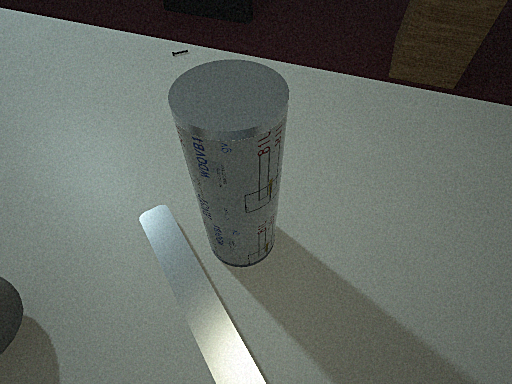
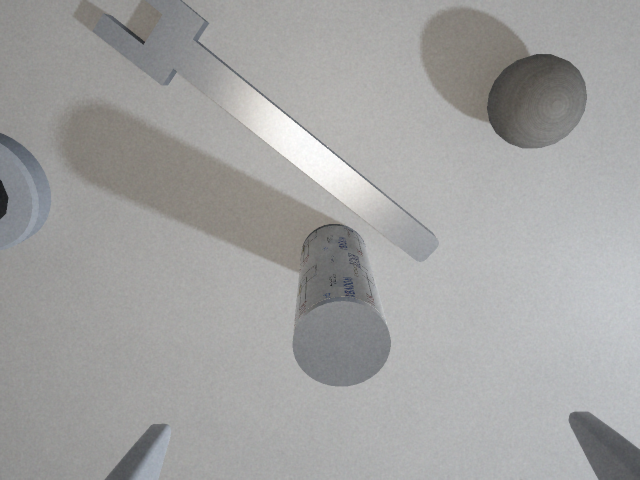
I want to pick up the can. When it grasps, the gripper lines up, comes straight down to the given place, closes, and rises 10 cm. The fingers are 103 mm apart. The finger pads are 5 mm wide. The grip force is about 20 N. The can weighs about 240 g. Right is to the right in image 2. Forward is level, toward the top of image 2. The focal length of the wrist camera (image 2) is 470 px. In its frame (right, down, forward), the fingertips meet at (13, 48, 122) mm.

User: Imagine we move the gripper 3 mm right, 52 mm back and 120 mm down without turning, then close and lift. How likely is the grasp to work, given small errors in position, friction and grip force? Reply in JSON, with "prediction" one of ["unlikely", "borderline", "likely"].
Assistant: {"prediction": "borderline"}
